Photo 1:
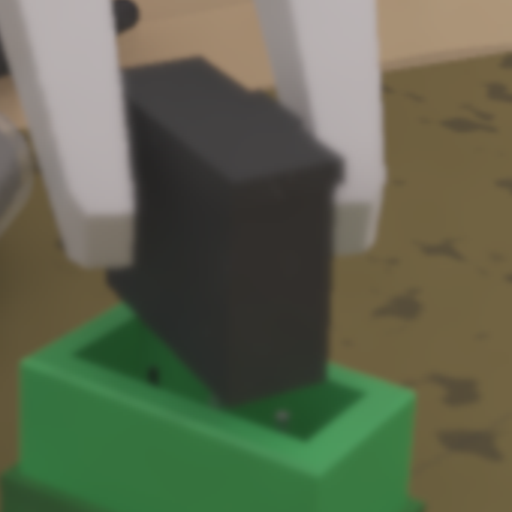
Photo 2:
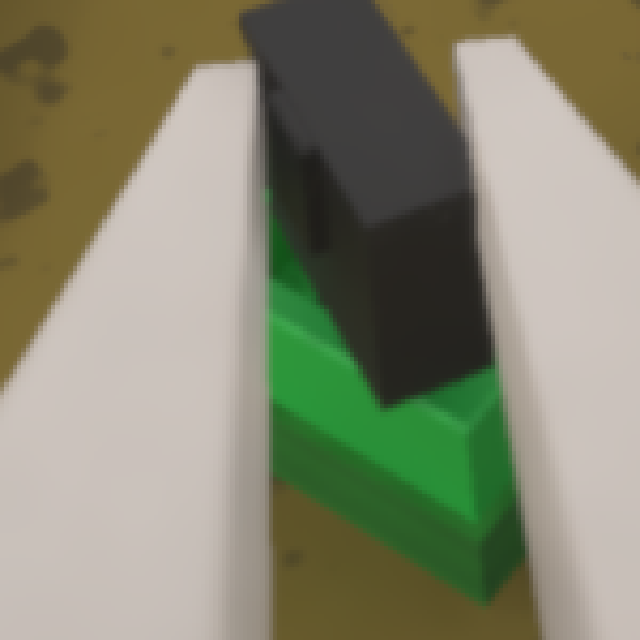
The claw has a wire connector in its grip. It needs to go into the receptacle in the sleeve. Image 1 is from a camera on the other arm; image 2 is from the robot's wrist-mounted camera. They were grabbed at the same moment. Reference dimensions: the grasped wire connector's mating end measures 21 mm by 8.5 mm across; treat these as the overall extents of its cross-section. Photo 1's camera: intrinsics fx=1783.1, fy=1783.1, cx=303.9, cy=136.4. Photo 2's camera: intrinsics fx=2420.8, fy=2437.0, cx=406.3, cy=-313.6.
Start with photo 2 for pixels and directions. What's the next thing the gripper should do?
Turn the wire connector 28° anticlockwise, as seen from its tail end. Shift the wire connector 2.8 mm away from the viewer. Then slide it straight in.

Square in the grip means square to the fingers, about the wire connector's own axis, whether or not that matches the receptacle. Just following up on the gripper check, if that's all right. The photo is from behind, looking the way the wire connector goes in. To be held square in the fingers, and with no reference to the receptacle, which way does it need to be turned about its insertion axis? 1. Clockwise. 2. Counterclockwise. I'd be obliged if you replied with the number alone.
1

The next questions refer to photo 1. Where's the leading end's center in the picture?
x=211, y=333

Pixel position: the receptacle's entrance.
x=217, y=374

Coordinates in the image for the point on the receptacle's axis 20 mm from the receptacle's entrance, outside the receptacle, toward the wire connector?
x=228, y=131

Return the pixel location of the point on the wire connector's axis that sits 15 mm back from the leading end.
x=214, y=157

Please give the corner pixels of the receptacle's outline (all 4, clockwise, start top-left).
x=68, y=355, x=139, y=312, x=369, y=393, x=306, y=443

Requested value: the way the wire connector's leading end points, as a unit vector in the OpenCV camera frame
[-0.03, 0.92, 0.40]

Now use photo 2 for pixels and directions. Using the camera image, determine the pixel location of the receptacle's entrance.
x=375, y=274

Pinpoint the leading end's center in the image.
x=377, y=286

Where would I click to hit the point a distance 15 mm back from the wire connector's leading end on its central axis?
x=364, y=132

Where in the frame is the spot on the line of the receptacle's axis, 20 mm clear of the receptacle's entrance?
x=349, y=75

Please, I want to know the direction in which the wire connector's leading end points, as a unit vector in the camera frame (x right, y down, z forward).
[0.05, 0.83, 0.56]

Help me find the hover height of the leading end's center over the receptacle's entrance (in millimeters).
2.0 mm

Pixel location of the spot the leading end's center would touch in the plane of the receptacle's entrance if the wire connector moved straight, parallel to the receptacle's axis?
x=379, y=304

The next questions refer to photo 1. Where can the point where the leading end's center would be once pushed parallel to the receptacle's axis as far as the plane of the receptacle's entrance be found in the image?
x=210, y=356
